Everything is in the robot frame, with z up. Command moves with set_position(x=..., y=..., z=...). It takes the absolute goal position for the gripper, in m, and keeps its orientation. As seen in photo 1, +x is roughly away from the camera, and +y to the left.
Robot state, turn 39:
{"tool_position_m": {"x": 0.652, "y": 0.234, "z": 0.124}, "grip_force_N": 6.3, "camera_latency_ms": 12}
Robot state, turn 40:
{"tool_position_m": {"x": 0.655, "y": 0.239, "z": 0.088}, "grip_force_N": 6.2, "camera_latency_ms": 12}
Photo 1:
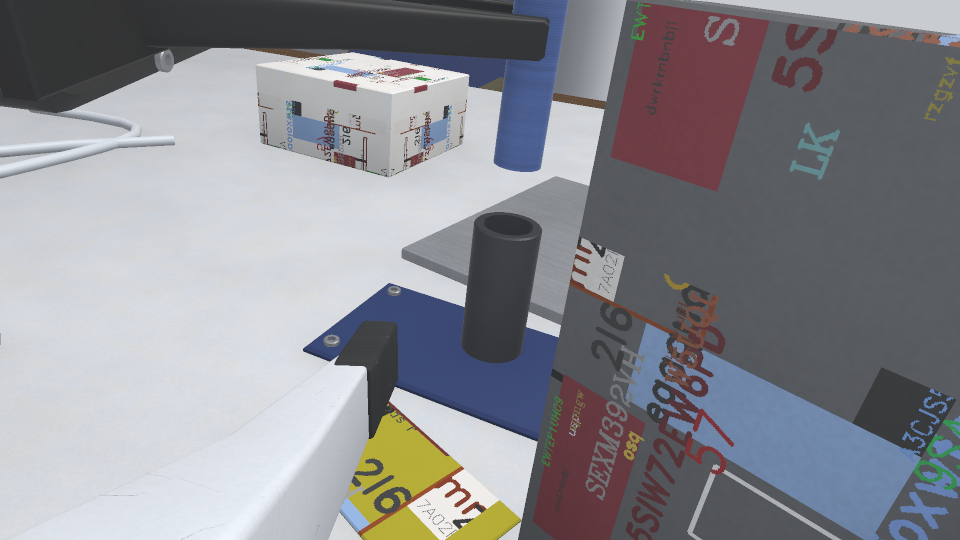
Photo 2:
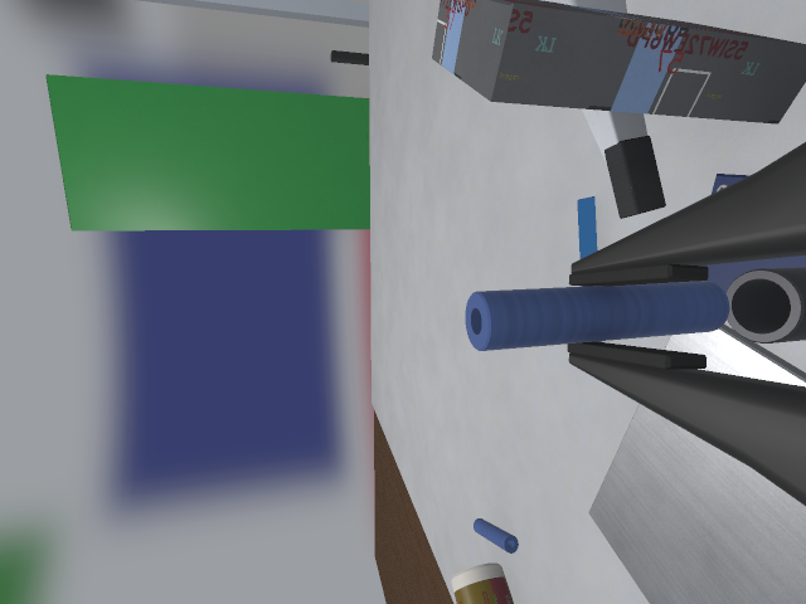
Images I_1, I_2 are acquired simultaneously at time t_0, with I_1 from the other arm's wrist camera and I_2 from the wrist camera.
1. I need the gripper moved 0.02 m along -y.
set_position(x=0.655, y=0.219, z=0.088)
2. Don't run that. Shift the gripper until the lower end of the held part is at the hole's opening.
set_position(x=0.656, y=0.239, z=0.071)
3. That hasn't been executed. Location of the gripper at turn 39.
{"x": 0.652, "y": 0.234, "z": 0.124}
